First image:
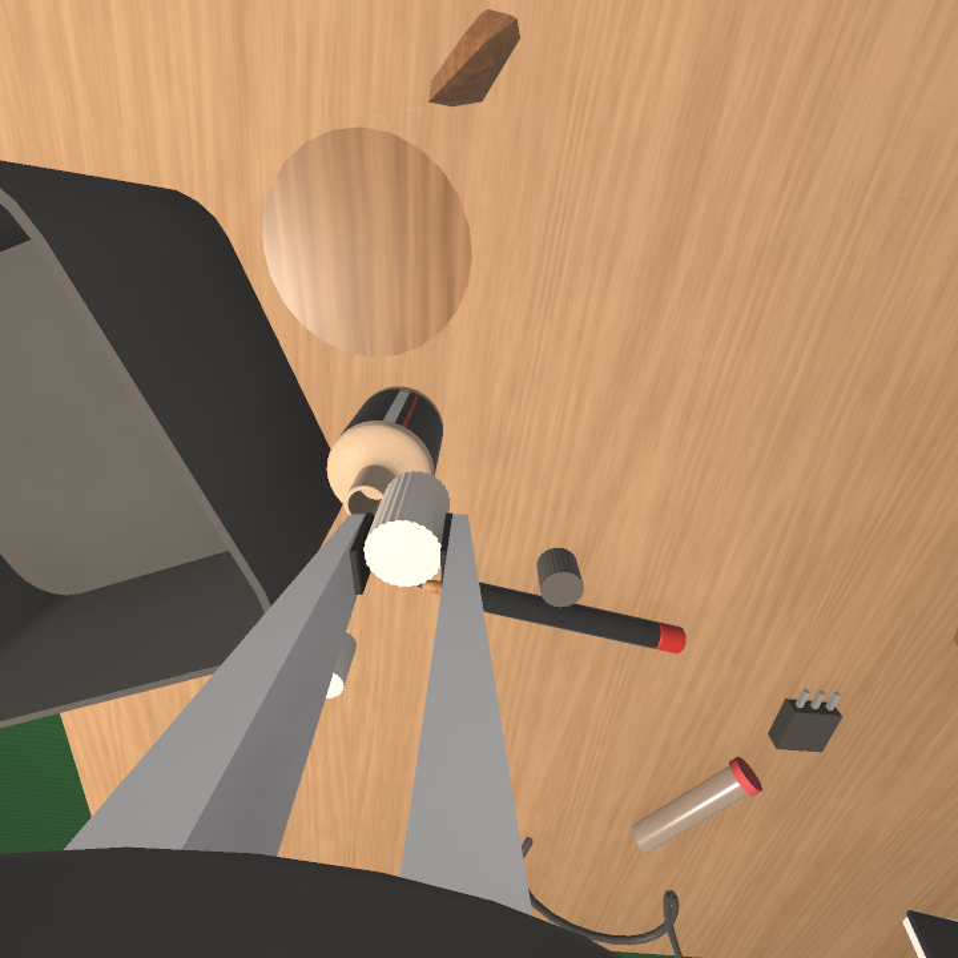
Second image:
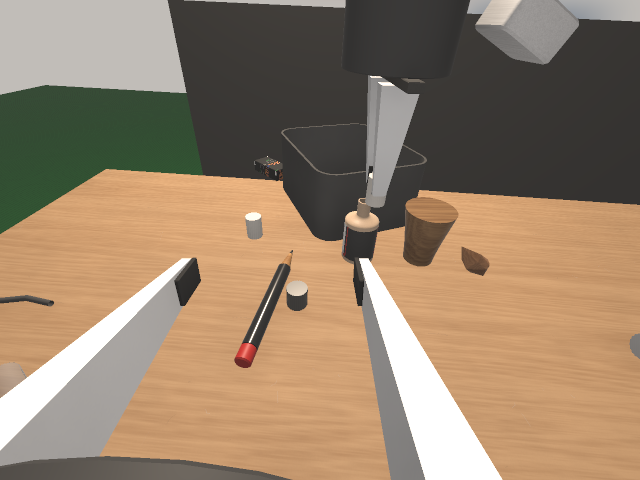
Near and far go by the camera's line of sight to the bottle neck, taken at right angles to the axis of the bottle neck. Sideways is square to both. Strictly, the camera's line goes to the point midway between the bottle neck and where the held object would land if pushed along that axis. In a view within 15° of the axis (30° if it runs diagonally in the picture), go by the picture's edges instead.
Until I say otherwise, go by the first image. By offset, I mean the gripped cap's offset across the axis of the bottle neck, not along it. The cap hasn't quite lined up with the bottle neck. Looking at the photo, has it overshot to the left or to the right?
It has overshot to the right.
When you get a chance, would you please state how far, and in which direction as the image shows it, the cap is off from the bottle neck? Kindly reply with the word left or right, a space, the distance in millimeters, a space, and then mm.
right 12.4 mm
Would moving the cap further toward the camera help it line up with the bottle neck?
No
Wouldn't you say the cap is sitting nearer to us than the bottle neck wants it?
Yes
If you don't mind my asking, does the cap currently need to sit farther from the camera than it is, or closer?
farther
